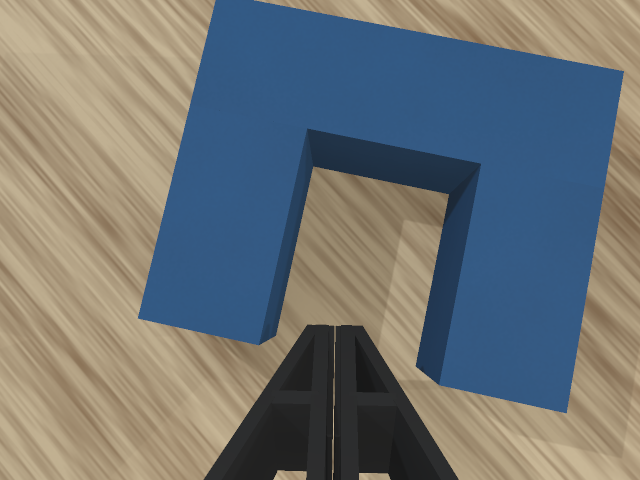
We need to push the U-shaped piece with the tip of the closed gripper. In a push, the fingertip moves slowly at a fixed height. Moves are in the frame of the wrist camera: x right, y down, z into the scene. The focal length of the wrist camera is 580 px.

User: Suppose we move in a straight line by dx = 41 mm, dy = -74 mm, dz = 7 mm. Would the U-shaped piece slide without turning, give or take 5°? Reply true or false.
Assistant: false
